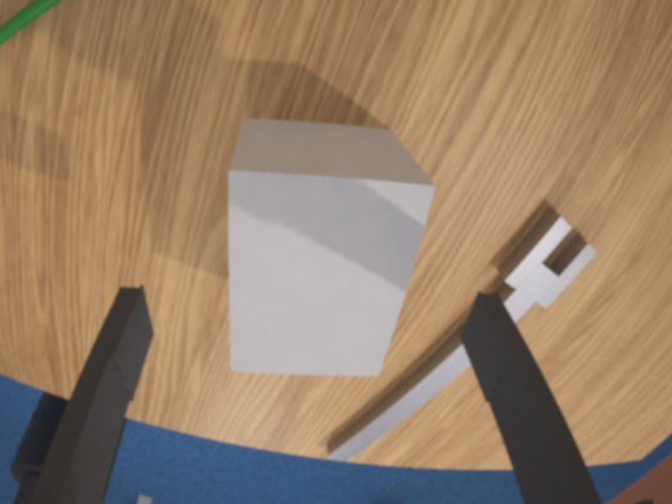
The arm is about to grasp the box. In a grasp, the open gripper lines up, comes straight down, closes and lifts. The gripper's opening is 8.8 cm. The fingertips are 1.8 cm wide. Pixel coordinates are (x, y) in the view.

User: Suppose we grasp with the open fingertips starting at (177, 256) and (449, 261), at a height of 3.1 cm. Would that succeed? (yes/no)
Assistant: yes
